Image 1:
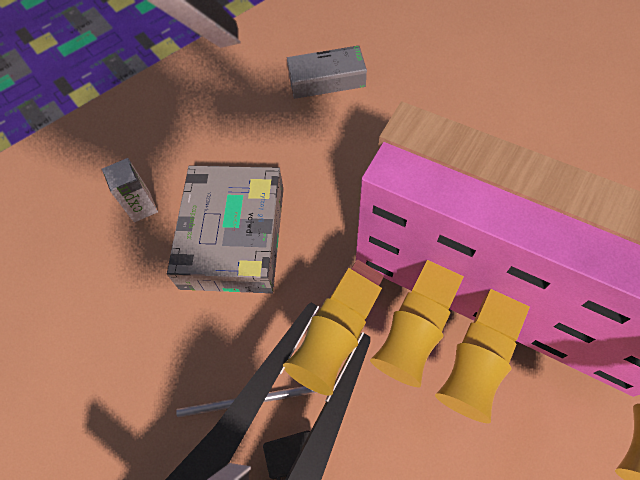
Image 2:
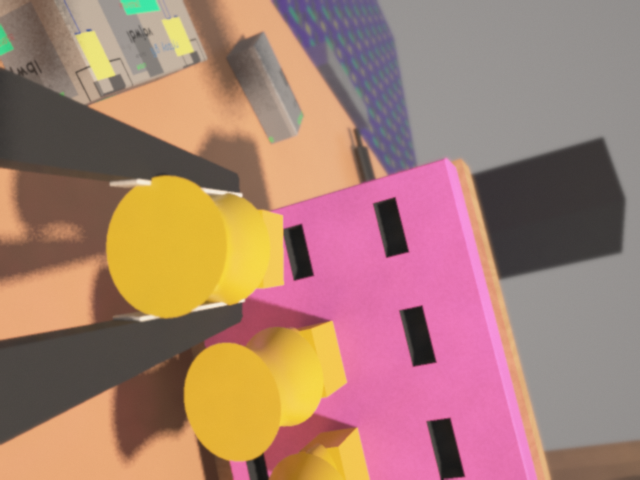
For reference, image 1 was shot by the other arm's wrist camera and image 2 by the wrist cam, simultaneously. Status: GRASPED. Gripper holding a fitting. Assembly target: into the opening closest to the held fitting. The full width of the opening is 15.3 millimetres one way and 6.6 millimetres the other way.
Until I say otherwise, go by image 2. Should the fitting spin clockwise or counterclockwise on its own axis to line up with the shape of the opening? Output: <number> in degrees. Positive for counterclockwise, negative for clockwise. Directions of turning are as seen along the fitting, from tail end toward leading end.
13

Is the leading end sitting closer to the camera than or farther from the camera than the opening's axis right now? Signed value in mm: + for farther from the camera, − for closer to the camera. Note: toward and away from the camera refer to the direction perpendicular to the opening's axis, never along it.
2

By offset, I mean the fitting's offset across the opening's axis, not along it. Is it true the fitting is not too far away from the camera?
No

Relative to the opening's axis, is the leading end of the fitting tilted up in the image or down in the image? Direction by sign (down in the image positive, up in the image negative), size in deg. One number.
1

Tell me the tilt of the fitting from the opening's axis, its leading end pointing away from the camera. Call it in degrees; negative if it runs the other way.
8

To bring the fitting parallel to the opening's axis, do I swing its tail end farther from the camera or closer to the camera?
Farther
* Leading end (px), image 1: [368, 269]
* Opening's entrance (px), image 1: [383, 245]
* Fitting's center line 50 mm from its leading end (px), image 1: [317, 361]
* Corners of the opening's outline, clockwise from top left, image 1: [369, 235], [399, 249], [398, 255], [368, 241]
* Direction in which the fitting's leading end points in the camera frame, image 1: [0.48, -0.73, 0.49]
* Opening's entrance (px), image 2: [297, 252]
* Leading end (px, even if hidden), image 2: [271, 250]
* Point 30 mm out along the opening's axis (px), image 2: [248, 253]
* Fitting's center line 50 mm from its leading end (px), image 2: [188, 247]
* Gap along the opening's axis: 14 mm
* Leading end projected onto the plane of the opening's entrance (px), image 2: [291, 250]
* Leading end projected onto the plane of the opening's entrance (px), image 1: [381, 246]
